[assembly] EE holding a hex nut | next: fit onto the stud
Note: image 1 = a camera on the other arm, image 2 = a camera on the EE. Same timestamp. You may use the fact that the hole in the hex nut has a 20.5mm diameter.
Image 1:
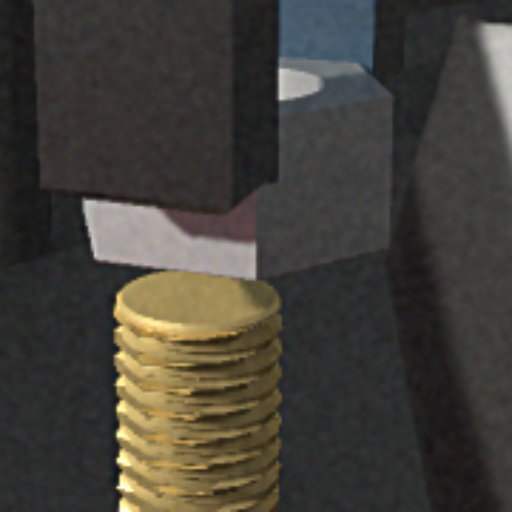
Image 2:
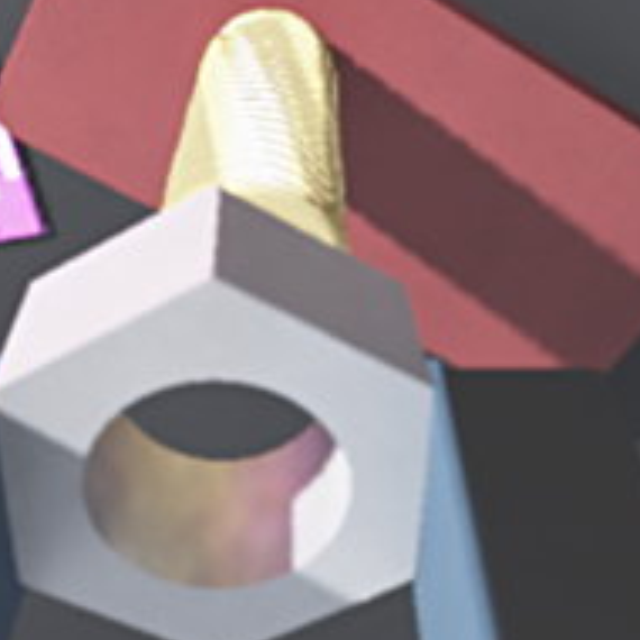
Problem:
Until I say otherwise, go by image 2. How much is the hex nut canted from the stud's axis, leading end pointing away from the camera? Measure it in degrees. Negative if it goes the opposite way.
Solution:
1
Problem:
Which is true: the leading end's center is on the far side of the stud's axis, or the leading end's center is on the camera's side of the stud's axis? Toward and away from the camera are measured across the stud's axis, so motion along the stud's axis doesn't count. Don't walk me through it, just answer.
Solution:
far side
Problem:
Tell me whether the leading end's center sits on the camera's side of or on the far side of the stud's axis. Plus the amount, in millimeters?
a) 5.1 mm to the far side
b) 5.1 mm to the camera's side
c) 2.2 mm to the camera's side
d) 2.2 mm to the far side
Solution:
a
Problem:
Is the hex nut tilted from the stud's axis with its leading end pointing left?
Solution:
yes
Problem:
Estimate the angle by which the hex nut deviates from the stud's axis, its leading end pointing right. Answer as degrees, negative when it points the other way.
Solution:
-2
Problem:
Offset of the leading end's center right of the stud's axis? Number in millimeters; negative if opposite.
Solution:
-1.4
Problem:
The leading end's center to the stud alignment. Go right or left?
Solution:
right
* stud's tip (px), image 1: (197, 295)
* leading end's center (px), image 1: (230, 231)
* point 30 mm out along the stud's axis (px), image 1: (196, 42)
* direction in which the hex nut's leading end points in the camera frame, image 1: [0.02, 0.96, 0.28]
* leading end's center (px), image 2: (222, 372)
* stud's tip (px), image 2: (248, 277)
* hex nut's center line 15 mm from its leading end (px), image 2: (217, 474)
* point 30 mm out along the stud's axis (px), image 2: (228, 476)
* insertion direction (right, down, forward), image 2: [0.00, -0.52, 0.85]
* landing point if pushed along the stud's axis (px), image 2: (228, 321)
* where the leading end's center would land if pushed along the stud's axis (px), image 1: (230, 307)
